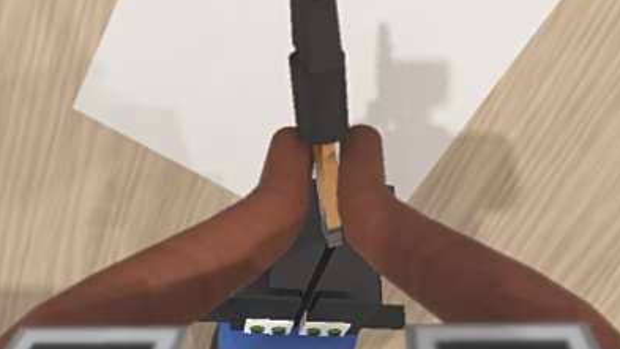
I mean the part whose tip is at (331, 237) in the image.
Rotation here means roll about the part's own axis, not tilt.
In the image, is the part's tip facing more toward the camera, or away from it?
away
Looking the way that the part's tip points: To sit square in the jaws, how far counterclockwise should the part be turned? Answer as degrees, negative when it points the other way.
-18
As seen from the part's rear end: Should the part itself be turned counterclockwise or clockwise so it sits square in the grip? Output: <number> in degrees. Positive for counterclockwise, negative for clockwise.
-18
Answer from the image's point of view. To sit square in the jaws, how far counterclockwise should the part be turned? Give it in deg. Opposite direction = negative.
-18
